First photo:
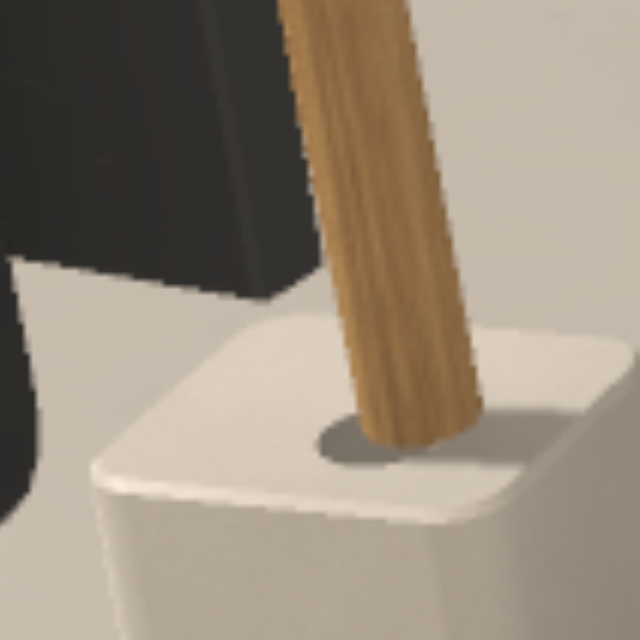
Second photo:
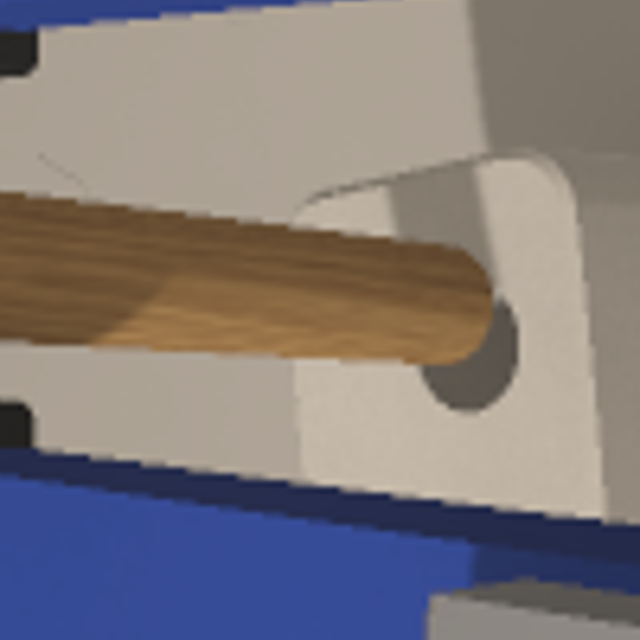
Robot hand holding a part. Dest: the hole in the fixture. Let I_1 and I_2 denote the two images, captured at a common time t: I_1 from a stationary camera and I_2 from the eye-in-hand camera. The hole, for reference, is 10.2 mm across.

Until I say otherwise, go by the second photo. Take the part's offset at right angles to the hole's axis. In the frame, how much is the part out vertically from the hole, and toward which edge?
3.1 mm, toward the top edge

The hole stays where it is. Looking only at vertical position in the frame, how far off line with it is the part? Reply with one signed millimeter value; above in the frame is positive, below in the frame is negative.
+3.1 mm

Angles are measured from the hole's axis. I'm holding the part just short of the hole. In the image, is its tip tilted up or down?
Down

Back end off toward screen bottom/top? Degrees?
Toward screen top, 3°

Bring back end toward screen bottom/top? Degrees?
Toward screen bottom, 3°

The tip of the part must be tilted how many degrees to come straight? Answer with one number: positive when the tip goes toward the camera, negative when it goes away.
+6°

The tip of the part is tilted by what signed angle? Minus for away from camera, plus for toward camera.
-6°
